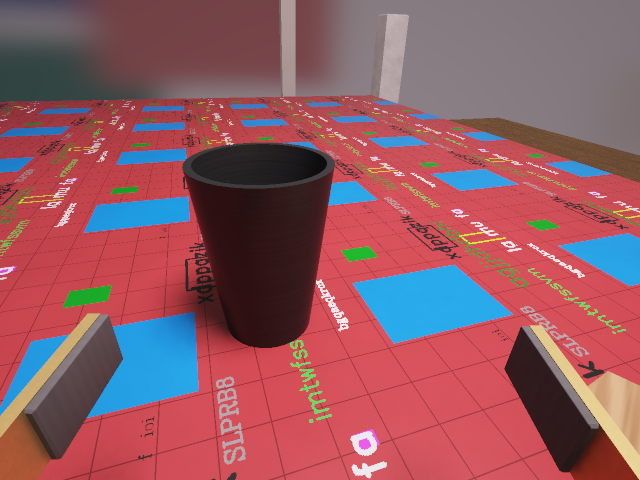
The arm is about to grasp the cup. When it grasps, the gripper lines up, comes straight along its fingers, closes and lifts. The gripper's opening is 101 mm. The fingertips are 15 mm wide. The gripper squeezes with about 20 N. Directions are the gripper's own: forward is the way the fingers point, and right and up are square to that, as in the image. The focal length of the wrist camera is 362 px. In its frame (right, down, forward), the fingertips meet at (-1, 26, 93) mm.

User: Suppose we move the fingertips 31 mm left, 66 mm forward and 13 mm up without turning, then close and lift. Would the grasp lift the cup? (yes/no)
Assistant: no

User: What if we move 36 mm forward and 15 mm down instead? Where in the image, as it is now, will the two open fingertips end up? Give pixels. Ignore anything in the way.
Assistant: (176, 297) and (454, 305)

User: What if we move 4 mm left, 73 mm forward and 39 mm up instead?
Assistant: (178, 121) and (443, 129)

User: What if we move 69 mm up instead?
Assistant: (13, 21) and (631, 41)
